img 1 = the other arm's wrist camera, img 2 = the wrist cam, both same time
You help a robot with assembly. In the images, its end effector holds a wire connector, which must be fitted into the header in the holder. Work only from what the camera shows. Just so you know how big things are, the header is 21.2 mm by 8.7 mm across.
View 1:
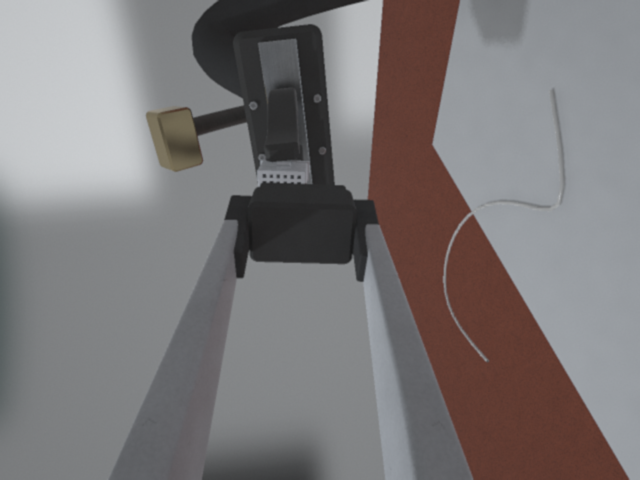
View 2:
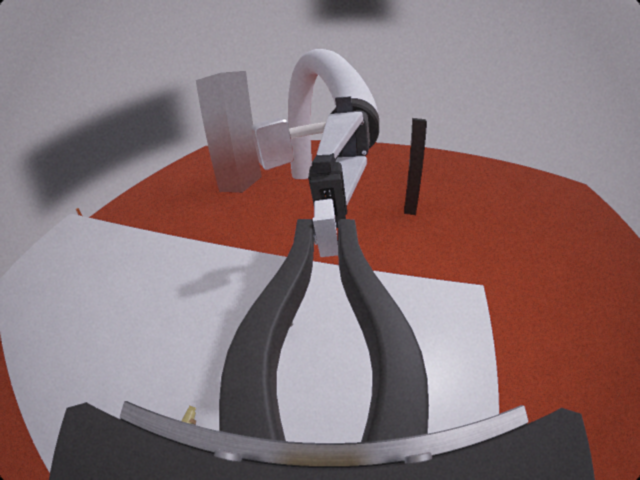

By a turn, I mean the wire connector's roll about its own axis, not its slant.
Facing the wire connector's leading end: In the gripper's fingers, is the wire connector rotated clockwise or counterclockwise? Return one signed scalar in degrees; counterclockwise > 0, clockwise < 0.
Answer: -7
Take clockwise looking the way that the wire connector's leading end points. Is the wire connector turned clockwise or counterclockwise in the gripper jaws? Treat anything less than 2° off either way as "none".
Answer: counterclockwise
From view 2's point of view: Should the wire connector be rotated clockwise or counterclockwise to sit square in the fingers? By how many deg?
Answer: clockwise, 7°
